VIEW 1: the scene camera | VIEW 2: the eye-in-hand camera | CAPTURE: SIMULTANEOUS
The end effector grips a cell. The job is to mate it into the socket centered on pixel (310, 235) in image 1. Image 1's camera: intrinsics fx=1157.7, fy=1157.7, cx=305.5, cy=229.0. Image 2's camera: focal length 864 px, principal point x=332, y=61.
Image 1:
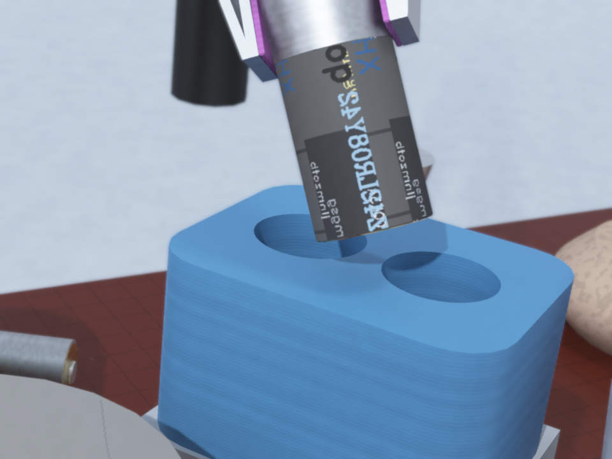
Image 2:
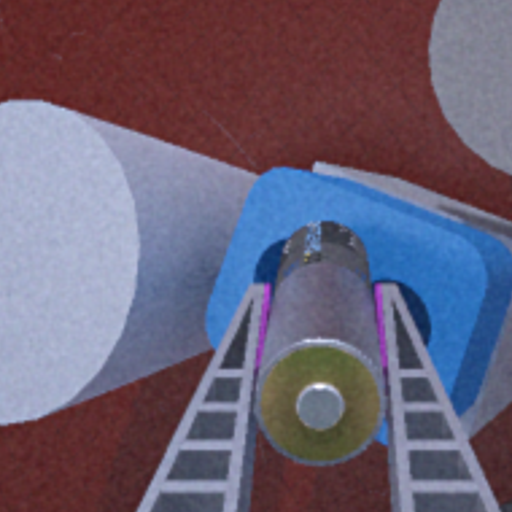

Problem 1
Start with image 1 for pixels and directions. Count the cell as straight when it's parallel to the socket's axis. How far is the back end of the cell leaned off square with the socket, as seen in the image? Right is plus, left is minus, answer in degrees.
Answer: -20°
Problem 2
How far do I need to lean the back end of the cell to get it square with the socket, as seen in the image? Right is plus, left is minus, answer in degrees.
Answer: 20°
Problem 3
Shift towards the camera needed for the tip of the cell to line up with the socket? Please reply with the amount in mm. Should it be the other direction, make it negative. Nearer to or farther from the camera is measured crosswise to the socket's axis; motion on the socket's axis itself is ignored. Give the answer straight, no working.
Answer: -15.5
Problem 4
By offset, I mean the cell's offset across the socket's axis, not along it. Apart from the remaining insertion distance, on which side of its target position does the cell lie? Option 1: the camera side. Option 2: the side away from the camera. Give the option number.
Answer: 1
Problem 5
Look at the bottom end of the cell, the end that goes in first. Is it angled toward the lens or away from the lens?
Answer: toward
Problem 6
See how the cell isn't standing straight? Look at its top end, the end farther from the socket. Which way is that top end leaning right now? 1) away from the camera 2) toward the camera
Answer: 1
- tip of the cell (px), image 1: x=375, y=229
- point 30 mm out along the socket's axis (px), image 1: x=328, y=83
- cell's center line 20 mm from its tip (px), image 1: x=349, y=117
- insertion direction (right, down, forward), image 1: [-0.10, 0.92, 0.38]
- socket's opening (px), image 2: x=387, y=325
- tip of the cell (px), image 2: x=324, y=263
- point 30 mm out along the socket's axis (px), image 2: x=340, y=339
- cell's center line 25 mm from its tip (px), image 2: x=323, y=301
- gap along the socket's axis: 9.0 mm
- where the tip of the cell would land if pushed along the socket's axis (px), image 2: x=338, y=262
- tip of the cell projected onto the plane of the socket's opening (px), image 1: x=368, y=276
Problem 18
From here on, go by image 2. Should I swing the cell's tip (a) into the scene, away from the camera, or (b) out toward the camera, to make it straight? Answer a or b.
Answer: b
